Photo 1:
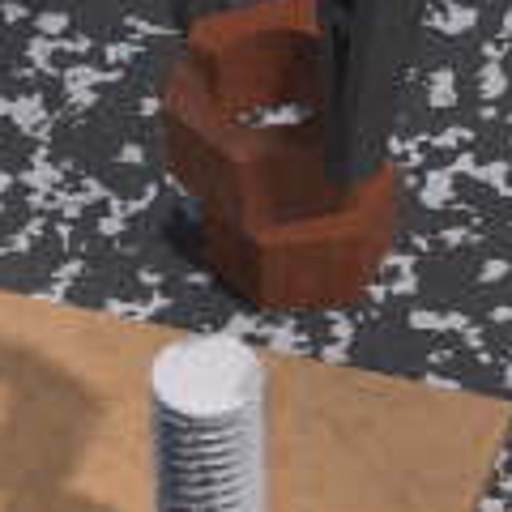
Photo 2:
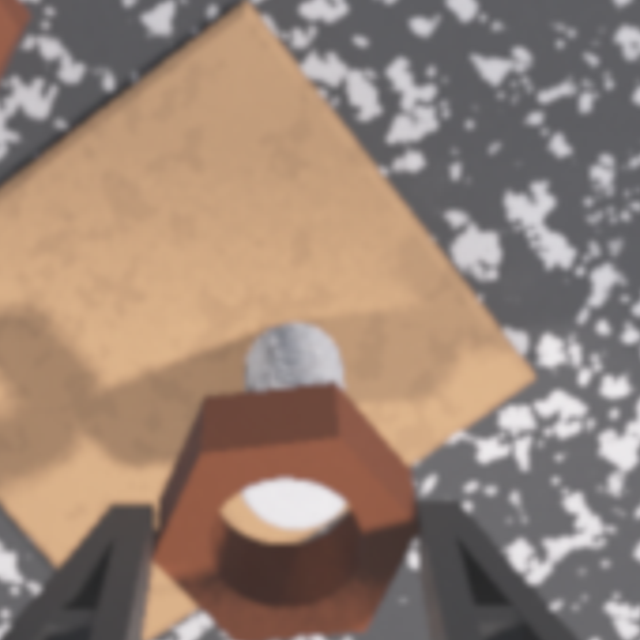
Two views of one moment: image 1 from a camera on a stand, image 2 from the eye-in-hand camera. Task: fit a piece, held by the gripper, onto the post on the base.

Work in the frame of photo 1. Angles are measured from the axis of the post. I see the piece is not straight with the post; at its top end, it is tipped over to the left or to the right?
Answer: It is tipped to the left.
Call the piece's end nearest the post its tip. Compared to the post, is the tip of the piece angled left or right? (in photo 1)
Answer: Right.
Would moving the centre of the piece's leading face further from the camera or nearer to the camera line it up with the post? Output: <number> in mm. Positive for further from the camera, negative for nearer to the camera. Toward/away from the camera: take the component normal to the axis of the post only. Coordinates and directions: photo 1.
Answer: -6.8
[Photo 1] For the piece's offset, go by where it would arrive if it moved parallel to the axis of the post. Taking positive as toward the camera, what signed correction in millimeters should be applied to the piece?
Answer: +6.8 mm
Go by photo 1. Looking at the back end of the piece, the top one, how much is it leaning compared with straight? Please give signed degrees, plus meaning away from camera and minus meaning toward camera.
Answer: -4°
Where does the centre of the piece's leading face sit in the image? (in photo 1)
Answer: [281, 152]
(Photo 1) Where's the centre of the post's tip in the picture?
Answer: [206, 372]
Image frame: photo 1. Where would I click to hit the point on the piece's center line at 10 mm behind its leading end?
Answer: [272, 78]
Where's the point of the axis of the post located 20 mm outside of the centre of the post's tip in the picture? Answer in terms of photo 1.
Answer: [204, 222]
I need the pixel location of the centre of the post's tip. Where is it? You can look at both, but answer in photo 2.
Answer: [296, 480]
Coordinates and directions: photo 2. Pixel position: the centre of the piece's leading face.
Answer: [284, 482]
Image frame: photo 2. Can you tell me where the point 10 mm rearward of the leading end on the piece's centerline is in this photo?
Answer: [285, 544]
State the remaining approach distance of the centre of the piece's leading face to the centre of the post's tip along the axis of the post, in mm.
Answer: 22.5 mm
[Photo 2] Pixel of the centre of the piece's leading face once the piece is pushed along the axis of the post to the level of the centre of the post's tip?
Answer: [283, 389]
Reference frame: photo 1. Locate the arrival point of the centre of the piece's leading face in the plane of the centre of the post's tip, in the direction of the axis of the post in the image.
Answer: [280, 323]
